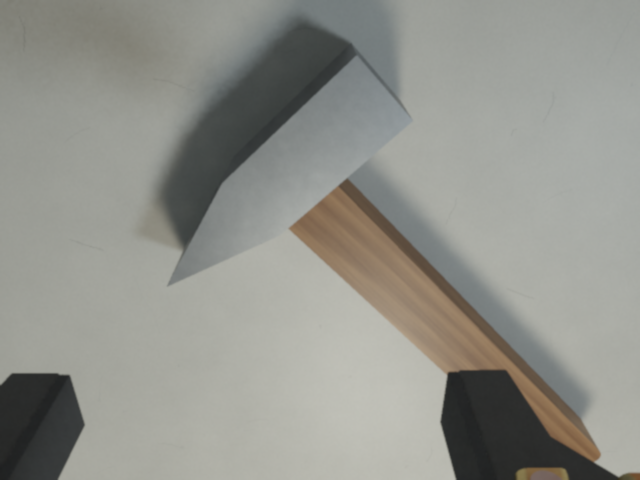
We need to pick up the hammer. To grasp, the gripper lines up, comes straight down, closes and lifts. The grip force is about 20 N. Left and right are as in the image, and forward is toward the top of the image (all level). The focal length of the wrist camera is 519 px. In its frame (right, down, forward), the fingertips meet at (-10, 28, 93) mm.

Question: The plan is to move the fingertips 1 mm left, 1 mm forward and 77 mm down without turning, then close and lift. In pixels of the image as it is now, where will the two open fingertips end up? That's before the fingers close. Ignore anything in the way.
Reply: (173, 212) and (385, 211)

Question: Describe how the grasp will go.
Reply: The fingers miss it, and close on air.

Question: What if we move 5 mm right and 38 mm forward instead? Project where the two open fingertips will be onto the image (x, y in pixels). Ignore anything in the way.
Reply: (58, 206) and (509, 204)
